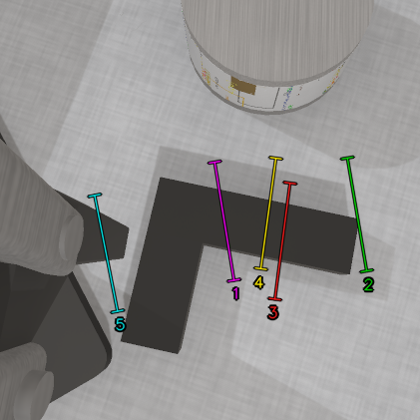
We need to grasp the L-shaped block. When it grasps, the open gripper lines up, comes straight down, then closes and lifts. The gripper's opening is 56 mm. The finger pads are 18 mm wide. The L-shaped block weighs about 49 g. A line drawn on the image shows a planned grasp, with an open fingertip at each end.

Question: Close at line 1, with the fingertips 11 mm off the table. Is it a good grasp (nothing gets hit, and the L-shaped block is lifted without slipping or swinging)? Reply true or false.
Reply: true
